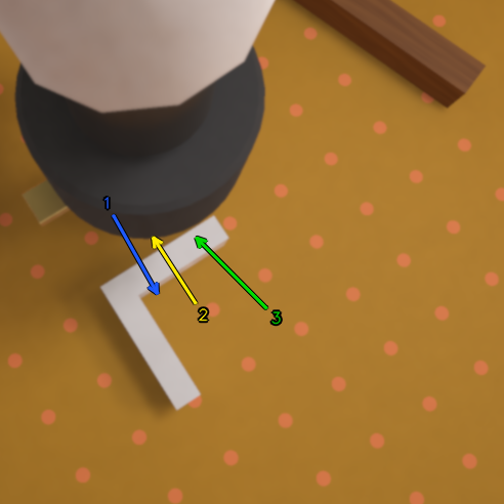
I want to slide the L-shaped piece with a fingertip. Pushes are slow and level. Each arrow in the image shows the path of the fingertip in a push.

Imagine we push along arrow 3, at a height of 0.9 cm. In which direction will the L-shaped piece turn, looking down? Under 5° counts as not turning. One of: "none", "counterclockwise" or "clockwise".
counterclockwise
